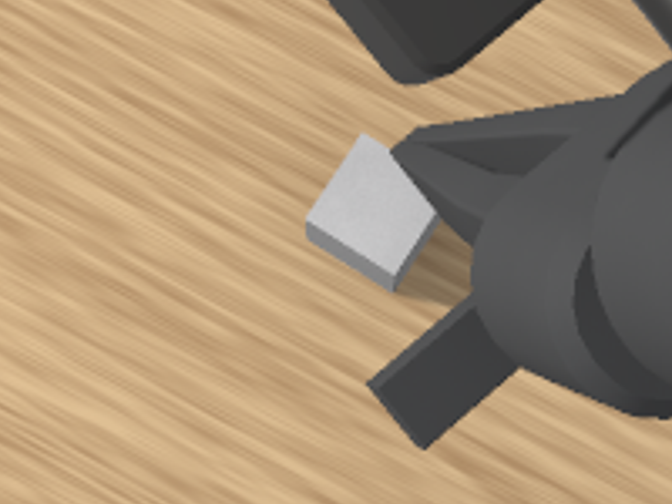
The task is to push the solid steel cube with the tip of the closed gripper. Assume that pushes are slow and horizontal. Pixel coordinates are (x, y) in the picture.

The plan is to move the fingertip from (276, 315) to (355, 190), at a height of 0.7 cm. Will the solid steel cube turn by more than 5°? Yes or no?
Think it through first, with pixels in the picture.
In the picture, it goes mostly up.
The center of mass is at (378, 214). Projected to the push's height, it's at (377, 218).
The push's line passes left of the center of mass.
Pushing up, left of the center of mass, turns it clockwise.
Answer: Yes
